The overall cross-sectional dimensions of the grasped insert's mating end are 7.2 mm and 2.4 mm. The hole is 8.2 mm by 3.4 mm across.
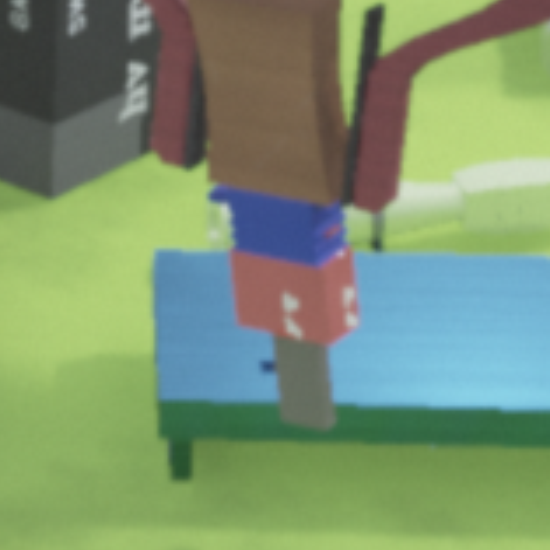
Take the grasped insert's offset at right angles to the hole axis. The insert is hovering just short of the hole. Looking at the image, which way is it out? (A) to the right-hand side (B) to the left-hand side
A
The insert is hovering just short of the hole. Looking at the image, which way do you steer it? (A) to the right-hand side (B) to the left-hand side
B
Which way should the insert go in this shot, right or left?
It should go left.
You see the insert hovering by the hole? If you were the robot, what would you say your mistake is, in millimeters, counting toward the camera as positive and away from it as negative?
+17.4 mm
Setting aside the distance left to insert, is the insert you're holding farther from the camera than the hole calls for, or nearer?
Nearer
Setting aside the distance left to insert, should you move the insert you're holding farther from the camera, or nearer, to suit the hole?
Farther
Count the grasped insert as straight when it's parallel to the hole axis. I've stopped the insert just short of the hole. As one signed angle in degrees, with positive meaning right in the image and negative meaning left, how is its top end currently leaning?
-8°
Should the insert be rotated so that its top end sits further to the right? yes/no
yes
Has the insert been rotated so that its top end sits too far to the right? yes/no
no
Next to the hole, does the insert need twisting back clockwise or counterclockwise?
counterclockwise
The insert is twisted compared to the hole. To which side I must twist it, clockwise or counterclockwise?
Counterclockwise
